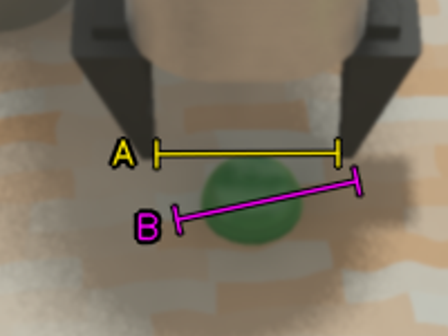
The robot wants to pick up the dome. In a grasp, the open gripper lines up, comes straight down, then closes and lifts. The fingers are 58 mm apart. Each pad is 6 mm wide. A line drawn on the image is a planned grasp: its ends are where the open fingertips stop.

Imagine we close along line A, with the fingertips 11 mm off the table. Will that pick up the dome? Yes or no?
No
